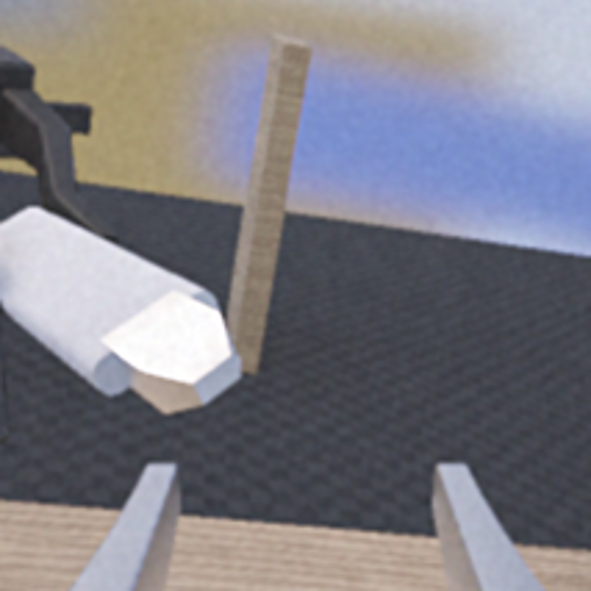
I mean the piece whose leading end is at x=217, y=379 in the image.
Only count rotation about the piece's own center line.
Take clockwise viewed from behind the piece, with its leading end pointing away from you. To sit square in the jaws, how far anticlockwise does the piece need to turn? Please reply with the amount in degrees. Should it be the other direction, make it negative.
+30
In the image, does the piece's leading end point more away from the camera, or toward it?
Toward
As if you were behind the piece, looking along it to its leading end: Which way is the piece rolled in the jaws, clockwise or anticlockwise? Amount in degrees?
Clockwise, 30°
